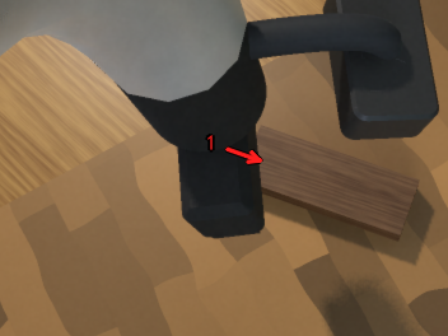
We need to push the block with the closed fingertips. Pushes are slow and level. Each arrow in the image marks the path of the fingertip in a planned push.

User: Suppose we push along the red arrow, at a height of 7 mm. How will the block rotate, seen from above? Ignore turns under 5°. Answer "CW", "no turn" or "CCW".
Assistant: no turn
